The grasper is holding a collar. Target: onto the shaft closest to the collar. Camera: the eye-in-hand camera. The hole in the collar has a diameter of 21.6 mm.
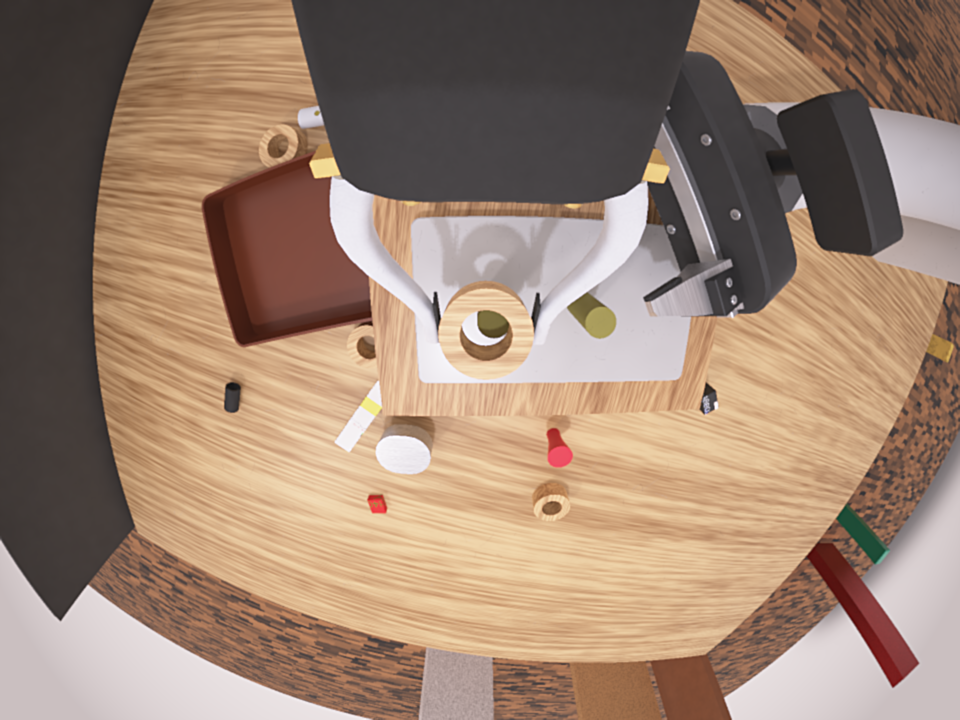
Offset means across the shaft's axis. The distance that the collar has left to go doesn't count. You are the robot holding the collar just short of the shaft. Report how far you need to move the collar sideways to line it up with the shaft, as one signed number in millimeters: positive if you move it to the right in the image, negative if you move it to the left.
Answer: +3.8 mm
